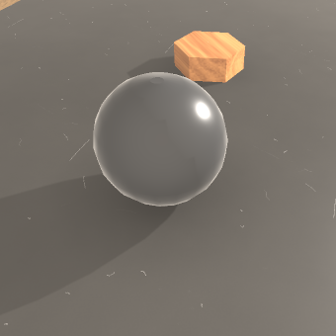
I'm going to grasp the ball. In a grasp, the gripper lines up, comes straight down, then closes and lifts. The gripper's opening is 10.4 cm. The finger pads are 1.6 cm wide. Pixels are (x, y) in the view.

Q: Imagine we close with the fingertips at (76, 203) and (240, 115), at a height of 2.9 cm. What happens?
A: It's held firmly, and lifts cleanly.
